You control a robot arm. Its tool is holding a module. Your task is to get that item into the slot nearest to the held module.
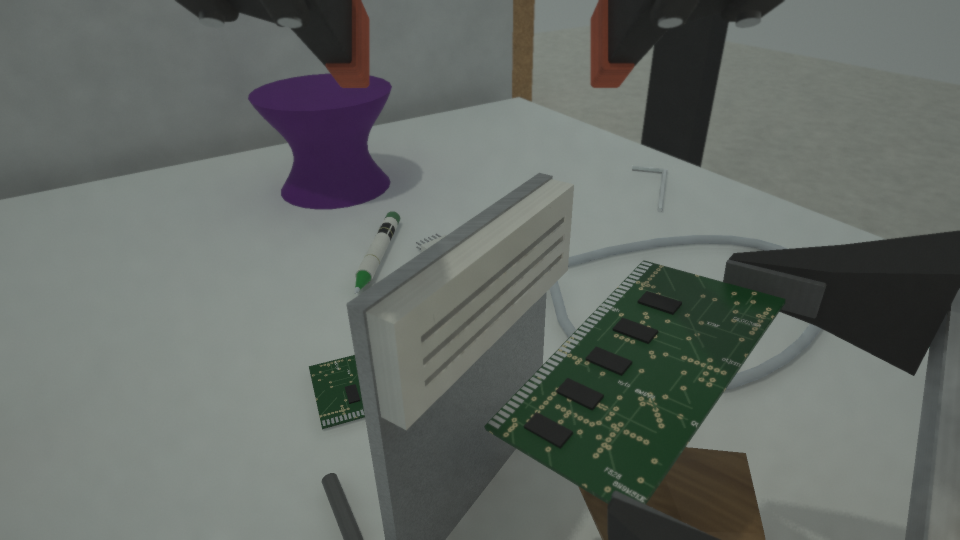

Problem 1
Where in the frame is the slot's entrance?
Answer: x=504, y=310
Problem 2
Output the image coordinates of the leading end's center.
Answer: x=572, y=335
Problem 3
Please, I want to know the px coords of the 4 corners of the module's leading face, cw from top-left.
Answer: x=640, y=263, x=640, y=266, x=489, y=424, x=488, y=421
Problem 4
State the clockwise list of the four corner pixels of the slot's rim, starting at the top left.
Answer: x=428, y=378, x=561, y=254, x=561, y=260, x=428, y=384
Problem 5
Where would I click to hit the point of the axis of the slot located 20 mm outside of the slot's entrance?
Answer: x=560, y=330
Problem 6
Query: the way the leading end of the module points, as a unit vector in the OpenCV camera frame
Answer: [-0.71, -0.25, 0.66]
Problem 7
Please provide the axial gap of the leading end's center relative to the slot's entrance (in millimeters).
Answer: 24
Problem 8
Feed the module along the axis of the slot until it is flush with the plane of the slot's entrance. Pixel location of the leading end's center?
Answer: x=504, y=310
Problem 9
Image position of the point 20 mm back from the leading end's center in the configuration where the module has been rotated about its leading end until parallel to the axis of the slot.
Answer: x=636, y=358
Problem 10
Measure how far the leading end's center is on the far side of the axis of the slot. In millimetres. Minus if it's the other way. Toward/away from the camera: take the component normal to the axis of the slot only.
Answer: 0
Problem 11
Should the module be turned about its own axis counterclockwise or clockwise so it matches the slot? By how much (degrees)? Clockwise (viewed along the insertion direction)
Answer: 11° clockwise
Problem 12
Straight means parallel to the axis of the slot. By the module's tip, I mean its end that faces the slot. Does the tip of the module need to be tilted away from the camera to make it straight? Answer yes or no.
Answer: no
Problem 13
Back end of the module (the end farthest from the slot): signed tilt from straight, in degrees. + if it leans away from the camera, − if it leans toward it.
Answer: -12°
